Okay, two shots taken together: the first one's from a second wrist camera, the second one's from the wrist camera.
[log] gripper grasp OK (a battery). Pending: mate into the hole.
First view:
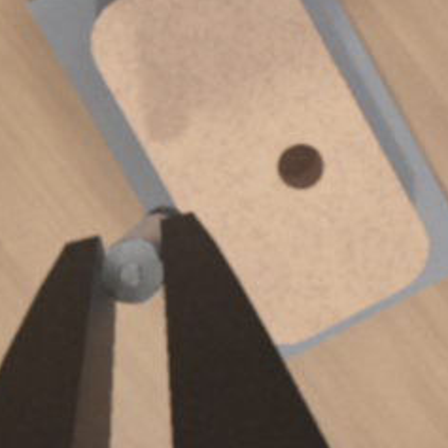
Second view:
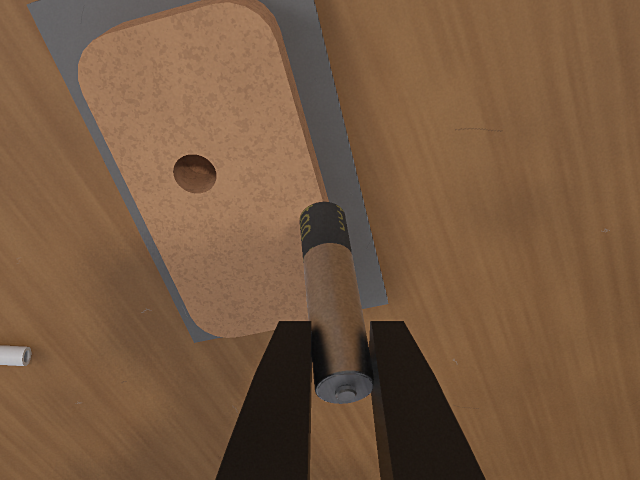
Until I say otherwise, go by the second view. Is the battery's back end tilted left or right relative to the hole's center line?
Right
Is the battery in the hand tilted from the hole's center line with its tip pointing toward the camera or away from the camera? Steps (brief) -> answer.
Tip at [322, 218]
30 mm back along its center line: [336, 324]
If it were straight, that would be at [322, 299]
The difference has a component of 24.3 px away from the camera
At about 4.3 px/mm, that's 24.3 / 4.3 = 5.7 mm
Its back end leans asin(5.7 / 30) = 11° that way, so its tip points toward the camera
=> Toward
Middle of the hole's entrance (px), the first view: [300, 166]
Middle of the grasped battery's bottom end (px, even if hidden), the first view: [166, 230]
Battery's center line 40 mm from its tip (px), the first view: [135, 267]
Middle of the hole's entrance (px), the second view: [194, 174]
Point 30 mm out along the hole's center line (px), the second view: [168, 234]
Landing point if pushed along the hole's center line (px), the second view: [322, 176]
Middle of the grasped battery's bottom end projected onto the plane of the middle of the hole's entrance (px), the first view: [165, 199]
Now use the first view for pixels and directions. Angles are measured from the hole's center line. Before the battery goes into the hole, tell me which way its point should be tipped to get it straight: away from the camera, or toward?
Toward
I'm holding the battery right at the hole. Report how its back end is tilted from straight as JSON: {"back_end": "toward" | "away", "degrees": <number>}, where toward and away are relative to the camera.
{"back_end": "toward", "degrees": 13}
